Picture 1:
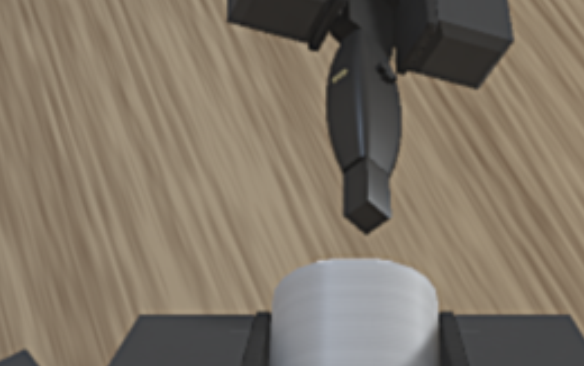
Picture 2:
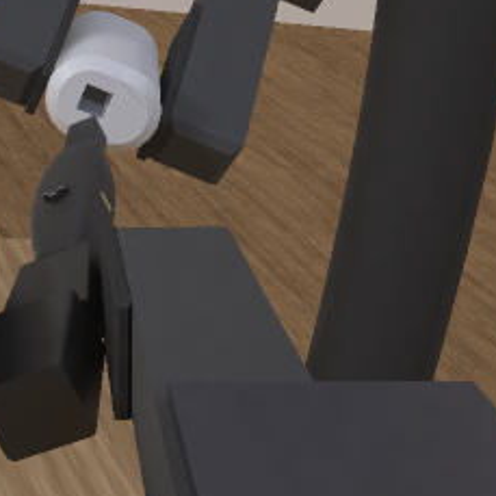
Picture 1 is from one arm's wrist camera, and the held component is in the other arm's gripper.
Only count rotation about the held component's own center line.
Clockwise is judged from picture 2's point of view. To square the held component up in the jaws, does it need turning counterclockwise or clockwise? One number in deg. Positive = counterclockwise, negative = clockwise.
-25.9
